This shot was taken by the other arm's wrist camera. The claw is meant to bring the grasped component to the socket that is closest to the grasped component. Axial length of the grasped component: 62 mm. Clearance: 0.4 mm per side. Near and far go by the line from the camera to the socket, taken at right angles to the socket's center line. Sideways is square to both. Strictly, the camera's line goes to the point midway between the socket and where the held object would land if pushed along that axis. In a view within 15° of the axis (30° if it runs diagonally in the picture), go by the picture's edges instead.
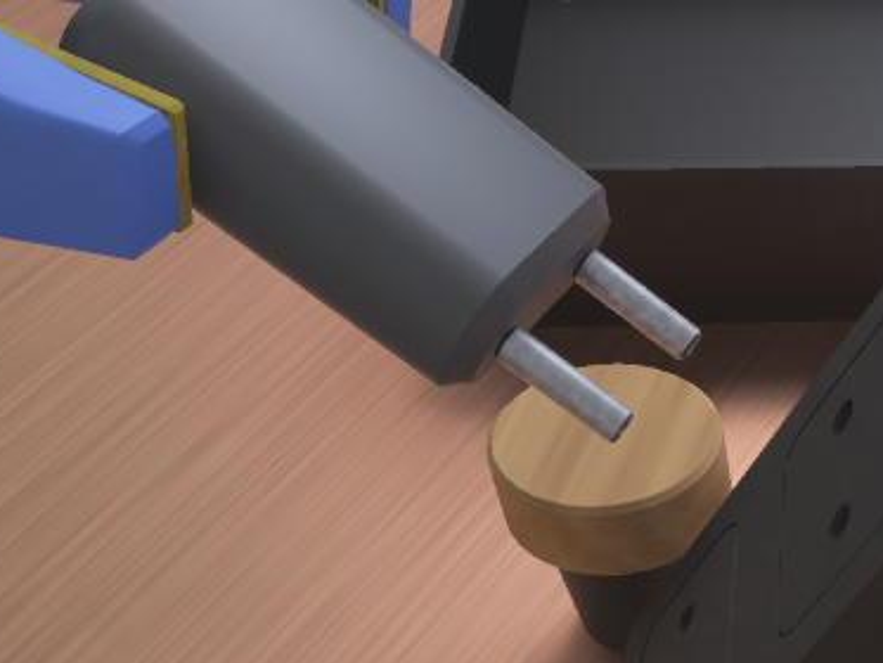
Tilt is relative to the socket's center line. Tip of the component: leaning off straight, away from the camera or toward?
Toward

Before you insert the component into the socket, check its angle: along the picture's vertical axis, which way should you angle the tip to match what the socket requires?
Up

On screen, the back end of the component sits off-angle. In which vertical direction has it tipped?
Up

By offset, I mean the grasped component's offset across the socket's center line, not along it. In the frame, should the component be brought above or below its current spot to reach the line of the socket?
Above

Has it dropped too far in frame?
Yes

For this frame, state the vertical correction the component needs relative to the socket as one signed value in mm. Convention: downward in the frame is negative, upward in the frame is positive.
+0.8 mm
